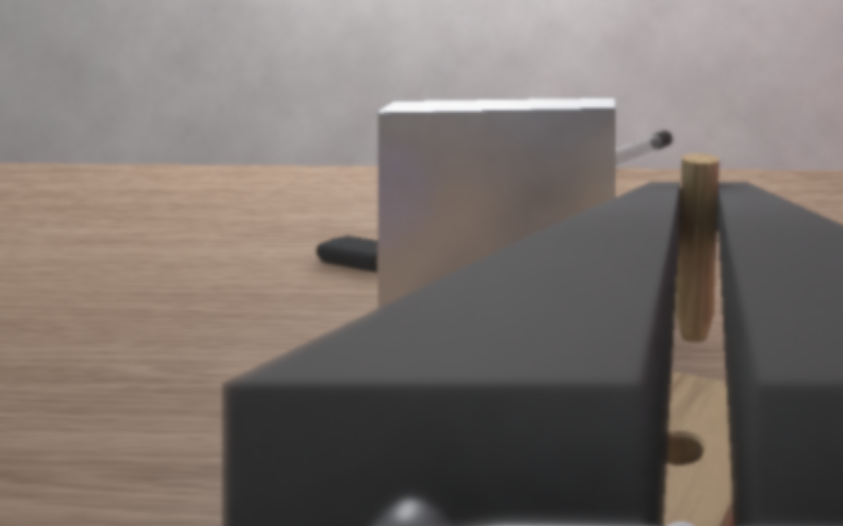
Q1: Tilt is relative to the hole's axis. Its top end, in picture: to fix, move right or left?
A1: left

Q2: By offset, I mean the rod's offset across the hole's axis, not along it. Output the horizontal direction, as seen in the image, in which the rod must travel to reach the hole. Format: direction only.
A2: left

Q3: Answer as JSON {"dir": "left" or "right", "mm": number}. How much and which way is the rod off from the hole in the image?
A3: {"dir": "right", "mm": 3}

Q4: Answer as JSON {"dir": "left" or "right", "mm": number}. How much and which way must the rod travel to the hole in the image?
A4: {"dir": "left", "mm": 3}
